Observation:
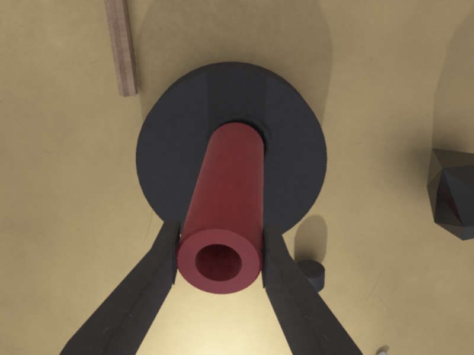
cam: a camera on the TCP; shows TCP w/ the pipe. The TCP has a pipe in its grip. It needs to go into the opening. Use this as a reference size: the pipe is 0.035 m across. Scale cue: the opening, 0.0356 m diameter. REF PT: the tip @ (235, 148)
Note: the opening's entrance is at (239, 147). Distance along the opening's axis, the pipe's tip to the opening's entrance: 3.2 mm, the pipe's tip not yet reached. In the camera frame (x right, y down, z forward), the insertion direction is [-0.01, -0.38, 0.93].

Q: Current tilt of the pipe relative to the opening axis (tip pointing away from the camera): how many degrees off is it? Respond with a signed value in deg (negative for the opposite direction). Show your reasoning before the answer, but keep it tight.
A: If it were straight, the pipe would be seen about 18° from end-on
It's seen about 24° from end-on
Its tail end leans 24 - 18 = 6° away from the camera, so its tip points towards the camera
Answer: -6
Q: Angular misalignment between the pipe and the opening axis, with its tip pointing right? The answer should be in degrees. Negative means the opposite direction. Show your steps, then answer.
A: Tip at (235, 148)
50 mm back along its center line: (230, 186)
If it were straight, that would be at (236, 178)
The difference has a component of 7.1 px left
At about 1.9 px/mm, that's 7.1 / 1.9 = 3.7 mm
Its tail end leans asin(3.7 / 50) = 4° that way, so its tip points right
Answer: 4
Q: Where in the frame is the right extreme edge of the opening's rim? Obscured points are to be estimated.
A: (266, 146)
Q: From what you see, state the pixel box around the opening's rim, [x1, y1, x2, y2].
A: [211, 120, 266, 173]
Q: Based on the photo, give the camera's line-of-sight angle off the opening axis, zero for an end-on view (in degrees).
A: 18°
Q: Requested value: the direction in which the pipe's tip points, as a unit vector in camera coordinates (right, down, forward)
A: [0.06, -0.46, 0.88]
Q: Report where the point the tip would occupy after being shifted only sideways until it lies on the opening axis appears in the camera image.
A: (239, 149)
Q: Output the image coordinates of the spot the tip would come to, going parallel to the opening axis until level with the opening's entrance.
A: (235, 147)
